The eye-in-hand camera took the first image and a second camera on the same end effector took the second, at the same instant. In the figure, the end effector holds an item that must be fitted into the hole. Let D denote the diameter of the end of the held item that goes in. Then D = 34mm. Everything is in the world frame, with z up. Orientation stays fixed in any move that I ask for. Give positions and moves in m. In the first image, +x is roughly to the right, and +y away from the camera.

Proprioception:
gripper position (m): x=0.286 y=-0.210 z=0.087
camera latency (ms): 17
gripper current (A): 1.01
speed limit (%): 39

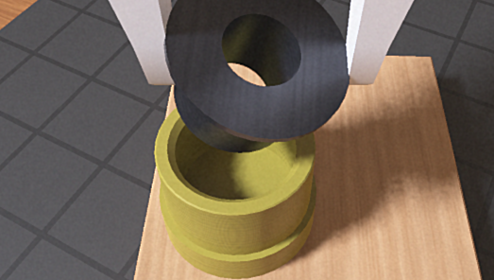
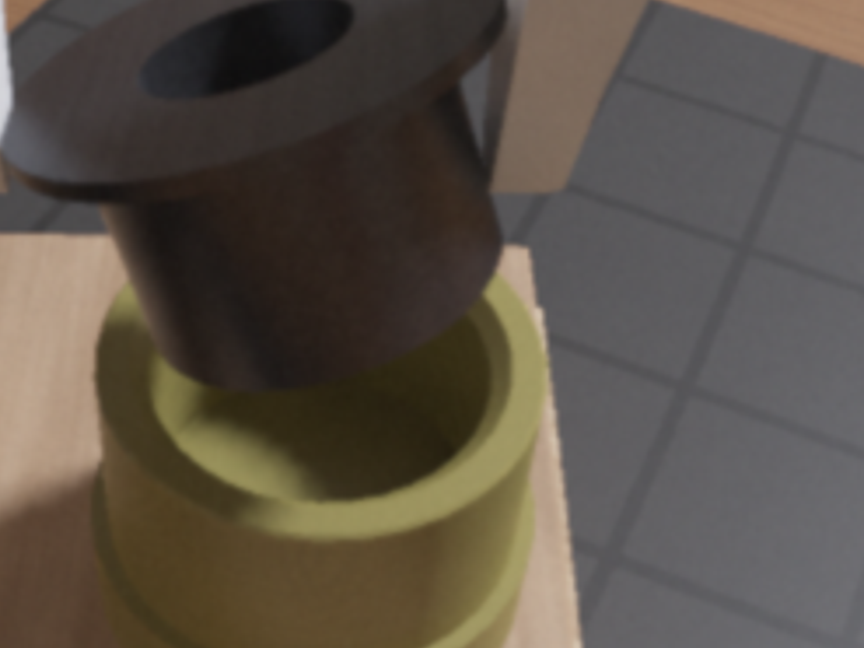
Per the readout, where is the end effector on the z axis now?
0.087 m
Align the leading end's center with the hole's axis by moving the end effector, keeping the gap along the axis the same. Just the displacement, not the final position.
x=0.000 y=-0.005 z=0.000
